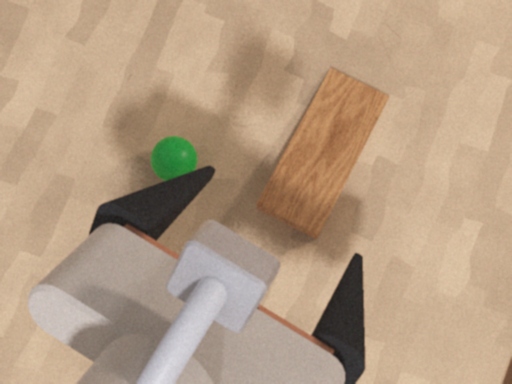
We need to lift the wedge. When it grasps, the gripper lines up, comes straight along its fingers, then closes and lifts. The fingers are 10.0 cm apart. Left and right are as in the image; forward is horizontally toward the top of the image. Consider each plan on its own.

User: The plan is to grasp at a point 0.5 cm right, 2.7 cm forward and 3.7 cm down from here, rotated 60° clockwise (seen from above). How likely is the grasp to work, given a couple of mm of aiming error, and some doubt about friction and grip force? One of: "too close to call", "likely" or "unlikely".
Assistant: unlikely

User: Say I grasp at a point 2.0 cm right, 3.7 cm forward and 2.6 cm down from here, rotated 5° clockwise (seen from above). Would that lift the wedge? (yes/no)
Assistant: no

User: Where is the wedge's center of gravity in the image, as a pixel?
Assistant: (315, 167)

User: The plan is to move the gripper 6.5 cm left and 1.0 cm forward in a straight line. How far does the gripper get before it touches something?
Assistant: All the way

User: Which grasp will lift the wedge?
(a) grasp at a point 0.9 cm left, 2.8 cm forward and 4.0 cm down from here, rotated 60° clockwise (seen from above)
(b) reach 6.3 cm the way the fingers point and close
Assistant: (b)

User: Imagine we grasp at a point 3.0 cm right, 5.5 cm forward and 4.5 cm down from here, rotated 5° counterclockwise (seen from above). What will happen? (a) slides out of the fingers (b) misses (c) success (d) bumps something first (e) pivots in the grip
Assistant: c
